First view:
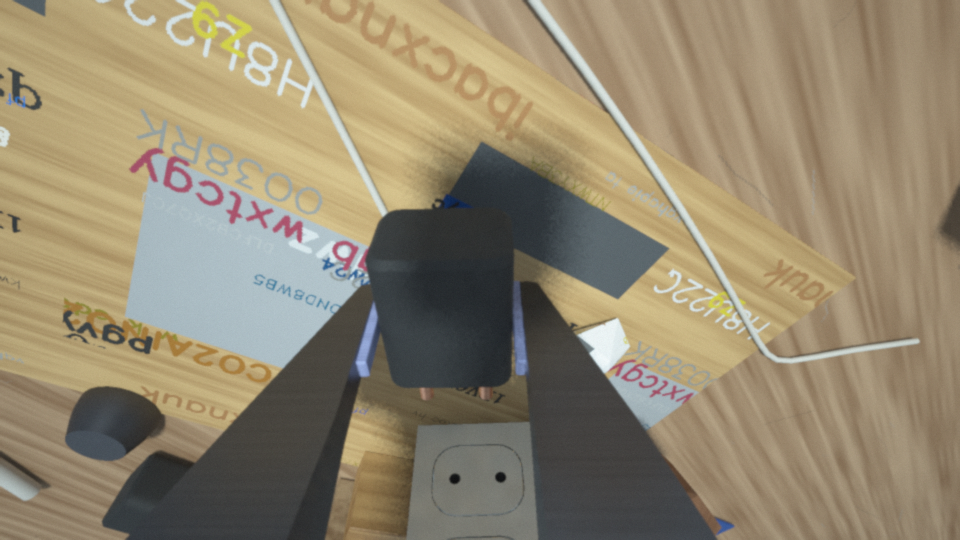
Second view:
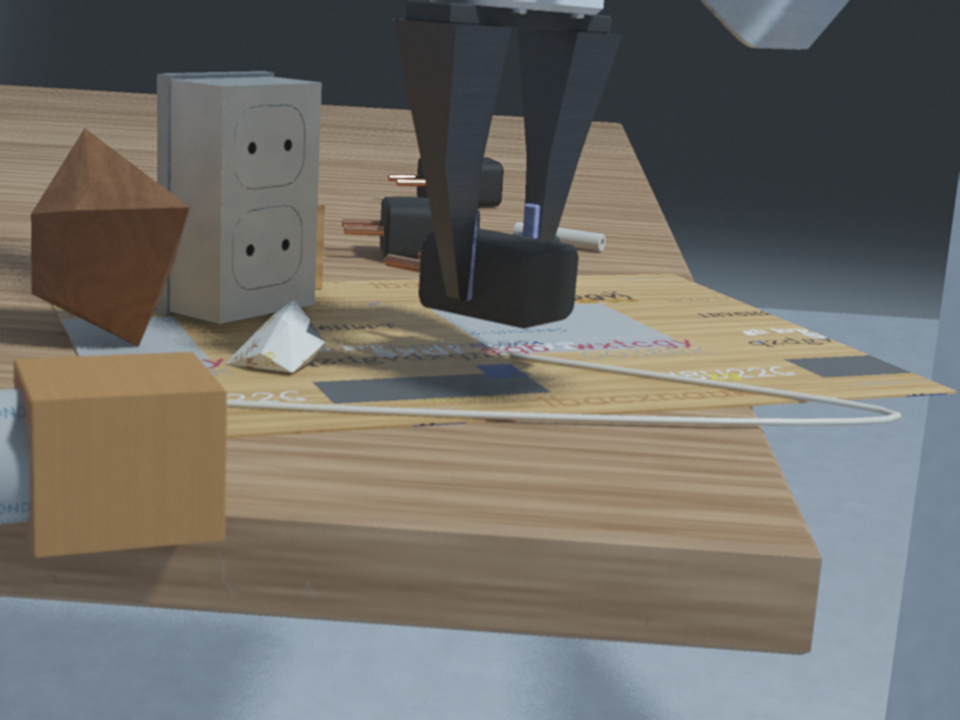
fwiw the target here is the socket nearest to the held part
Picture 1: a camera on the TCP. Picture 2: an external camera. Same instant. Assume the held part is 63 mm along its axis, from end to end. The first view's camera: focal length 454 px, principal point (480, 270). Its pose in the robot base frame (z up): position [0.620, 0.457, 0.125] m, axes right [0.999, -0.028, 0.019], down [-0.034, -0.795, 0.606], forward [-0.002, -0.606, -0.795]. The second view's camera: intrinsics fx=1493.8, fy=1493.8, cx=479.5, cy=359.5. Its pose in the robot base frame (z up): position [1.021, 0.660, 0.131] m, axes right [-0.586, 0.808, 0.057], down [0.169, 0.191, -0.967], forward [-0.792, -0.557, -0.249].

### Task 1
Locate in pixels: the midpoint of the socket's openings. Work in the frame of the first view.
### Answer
(477, 477)
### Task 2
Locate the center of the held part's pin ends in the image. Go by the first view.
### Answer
(456, 395)
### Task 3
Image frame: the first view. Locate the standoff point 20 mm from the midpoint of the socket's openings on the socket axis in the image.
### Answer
(476, 451)
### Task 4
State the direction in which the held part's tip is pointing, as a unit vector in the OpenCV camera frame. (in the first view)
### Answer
[0.03, 0.79, 0.61]
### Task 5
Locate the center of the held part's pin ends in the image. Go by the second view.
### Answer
(404, 257)
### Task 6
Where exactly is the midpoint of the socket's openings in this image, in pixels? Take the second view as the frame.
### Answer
(268, 247)
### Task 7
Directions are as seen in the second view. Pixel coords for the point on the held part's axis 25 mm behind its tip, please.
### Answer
(460, 269)
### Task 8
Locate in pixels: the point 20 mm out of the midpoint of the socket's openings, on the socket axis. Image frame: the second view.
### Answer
(307, 255)
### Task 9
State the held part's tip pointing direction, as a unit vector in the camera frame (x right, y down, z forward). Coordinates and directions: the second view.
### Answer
[-0.81, -0.19, 0.56]
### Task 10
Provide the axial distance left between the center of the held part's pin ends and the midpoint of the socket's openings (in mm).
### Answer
61.4
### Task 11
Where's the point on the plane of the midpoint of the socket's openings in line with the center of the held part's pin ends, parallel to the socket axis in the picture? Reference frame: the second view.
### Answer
(277, 233)
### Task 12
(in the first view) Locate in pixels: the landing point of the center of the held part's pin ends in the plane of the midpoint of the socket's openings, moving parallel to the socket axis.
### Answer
(465, 490)
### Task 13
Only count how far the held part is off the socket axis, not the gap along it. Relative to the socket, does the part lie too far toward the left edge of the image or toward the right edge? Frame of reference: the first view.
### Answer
It lies too far toward the left edge.
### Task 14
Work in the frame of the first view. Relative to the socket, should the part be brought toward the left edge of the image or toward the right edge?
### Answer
It should be brought toward the right edge.
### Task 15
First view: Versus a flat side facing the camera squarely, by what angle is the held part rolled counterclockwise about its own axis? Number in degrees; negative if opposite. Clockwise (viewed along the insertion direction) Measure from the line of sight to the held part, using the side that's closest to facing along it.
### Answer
-7
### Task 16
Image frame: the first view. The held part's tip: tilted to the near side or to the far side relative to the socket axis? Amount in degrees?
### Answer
0°
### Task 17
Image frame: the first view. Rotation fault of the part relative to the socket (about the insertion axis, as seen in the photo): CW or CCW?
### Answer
CW
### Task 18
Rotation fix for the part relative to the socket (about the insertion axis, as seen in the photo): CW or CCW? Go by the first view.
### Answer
CCW
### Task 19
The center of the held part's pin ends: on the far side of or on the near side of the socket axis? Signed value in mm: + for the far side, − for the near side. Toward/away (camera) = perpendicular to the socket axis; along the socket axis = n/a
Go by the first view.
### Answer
-4.6
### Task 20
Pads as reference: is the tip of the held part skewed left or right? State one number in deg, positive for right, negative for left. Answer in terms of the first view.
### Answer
0
